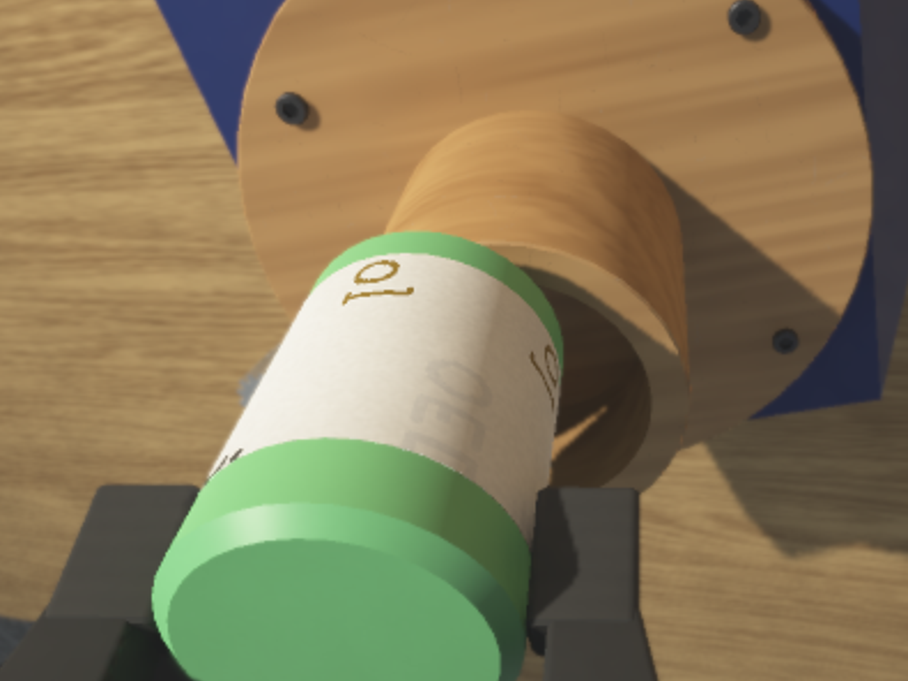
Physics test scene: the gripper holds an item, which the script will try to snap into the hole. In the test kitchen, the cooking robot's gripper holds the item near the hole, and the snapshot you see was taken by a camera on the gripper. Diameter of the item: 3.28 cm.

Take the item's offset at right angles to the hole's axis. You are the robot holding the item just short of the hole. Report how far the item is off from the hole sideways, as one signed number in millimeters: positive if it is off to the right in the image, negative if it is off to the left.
-12 mm
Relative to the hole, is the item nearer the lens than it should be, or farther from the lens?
Nearer
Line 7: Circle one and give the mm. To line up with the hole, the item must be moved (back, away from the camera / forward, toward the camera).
Back, away from the camera, 10 mm
